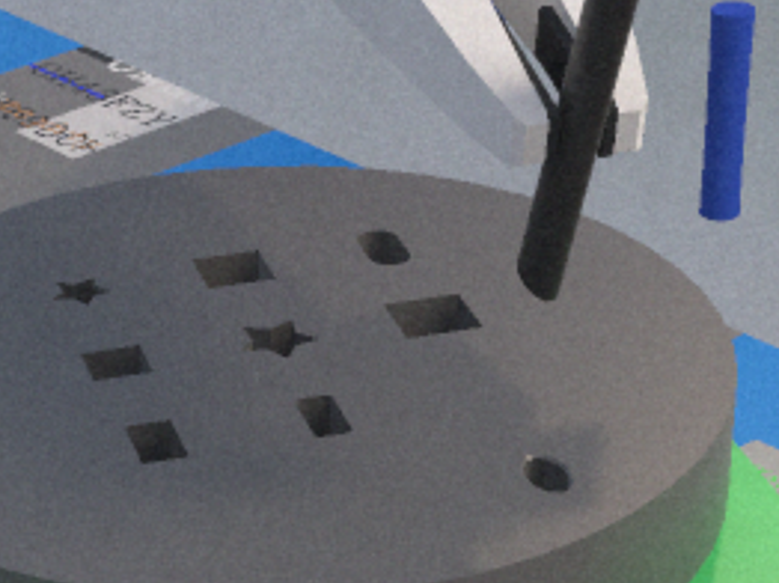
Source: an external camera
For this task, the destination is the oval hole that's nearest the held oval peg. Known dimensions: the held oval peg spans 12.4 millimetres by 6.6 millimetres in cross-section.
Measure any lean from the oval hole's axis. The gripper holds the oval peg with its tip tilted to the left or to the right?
The tip is tilted to the left.
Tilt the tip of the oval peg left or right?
Right
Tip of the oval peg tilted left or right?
Left
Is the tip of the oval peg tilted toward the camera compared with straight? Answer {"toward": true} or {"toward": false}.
{"toward": false}
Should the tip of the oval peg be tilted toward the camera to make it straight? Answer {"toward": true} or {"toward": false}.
{"toward": true}
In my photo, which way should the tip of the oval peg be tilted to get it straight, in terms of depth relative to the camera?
Toward the camera
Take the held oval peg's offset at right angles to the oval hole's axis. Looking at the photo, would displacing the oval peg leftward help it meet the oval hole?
No
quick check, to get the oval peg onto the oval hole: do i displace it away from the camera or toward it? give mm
toward the camera, 4.2 mm
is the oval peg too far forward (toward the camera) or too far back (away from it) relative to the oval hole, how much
too far back, 4.2 mm
